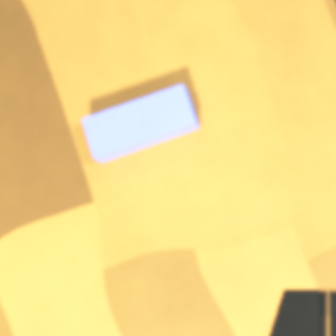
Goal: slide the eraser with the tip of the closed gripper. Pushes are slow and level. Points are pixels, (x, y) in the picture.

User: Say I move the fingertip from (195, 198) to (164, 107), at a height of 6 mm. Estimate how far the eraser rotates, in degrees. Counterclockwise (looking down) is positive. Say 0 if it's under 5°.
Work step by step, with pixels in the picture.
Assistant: In the picture, it goes mostly up.
The center of mass is at (141, 123).
The push's line passes right of the center of mass.
Pushing up, right of the center of mass, turns it counterclockwise.
Answer: 43
